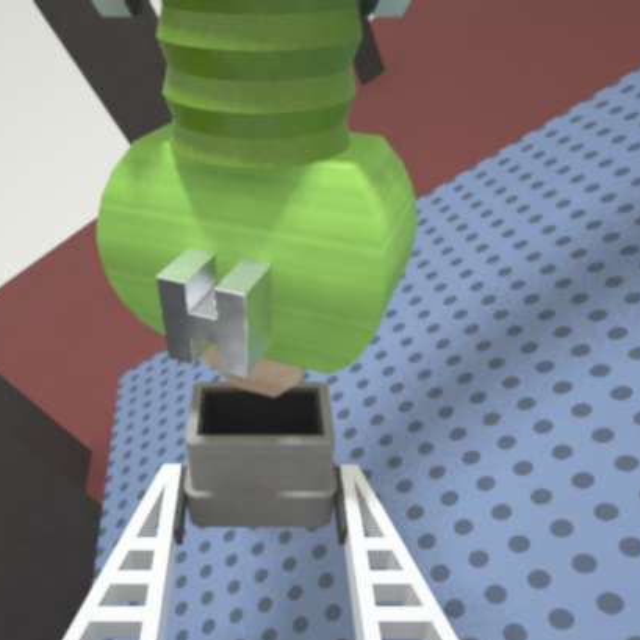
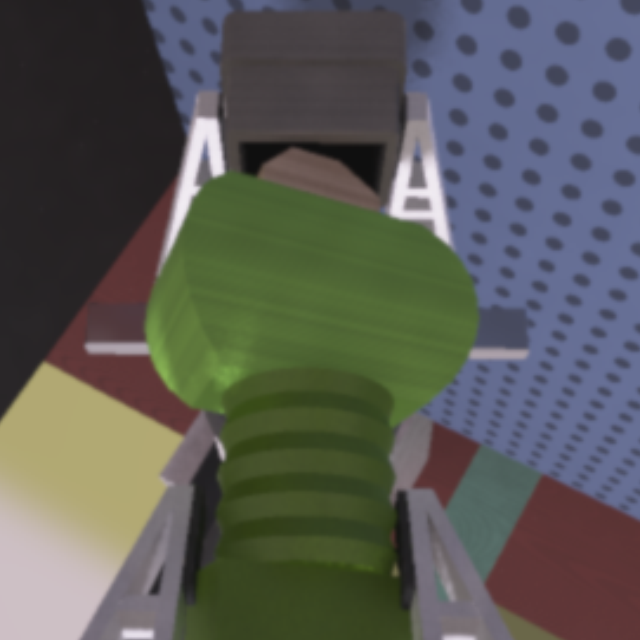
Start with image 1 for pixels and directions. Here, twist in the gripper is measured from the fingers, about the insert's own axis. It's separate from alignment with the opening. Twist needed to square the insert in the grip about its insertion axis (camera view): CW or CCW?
CCW
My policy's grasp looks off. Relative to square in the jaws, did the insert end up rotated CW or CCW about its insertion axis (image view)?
CW
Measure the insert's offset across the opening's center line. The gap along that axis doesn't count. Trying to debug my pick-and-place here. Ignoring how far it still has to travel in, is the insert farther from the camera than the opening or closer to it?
Farther
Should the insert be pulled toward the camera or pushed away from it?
pulled
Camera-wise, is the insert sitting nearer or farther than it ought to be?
farther
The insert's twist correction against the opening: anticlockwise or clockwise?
The twist correction is anticlockwise.
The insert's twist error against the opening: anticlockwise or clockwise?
The twist error is clockwise.
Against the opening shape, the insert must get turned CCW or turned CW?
CCW
